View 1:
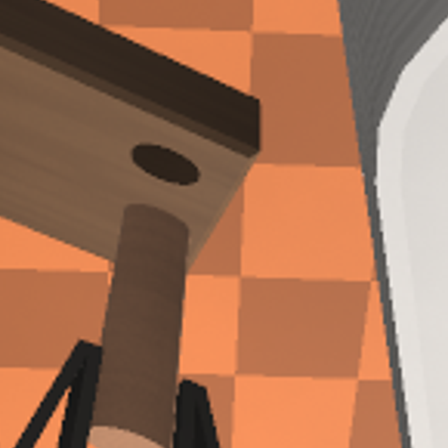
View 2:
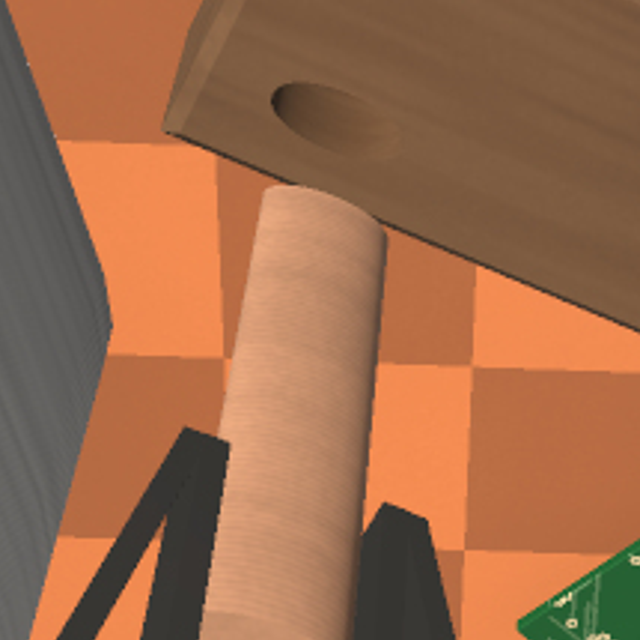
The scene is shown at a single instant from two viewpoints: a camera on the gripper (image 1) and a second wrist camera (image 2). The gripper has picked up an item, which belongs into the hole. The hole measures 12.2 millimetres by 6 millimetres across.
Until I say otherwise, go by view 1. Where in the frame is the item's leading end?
(157,221)

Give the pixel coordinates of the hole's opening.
(165,164)

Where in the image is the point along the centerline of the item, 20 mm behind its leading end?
(146,304)

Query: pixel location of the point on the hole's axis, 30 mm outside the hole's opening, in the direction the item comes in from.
(151,275)

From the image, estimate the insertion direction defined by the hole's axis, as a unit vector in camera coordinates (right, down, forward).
[0.00, -0.55, 0.83]

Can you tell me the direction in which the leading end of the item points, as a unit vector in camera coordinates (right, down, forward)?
[0.00, -0.55, 0.83]

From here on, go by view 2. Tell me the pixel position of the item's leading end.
(326,218)

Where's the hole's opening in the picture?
(337,122)

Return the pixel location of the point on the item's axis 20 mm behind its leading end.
(304,377)

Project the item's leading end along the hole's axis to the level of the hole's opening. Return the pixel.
(340,115)

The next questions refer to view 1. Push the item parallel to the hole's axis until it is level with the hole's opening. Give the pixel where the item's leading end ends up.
(164,167)

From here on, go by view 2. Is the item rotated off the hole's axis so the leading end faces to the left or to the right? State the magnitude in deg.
0°

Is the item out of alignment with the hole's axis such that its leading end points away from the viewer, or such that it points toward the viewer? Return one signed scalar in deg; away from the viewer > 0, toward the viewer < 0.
0

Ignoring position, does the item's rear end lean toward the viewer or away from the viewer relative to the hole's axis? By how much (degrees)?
0°

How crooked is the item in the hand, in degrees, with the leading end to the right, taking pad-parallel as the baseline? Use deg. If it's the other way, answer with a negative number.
0

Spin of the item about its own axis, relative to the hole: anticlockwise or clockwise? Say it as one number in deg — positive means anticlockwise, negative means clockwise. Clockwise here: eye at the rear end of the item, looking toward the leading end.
0

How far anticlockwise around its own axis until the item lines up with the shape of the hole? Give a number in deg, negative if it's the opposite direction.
0

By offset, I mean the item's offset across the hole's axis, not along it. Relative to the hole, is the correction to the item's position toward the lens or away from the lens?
Away from the lens

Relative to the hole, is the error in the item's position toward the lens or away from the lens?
Toward the lens
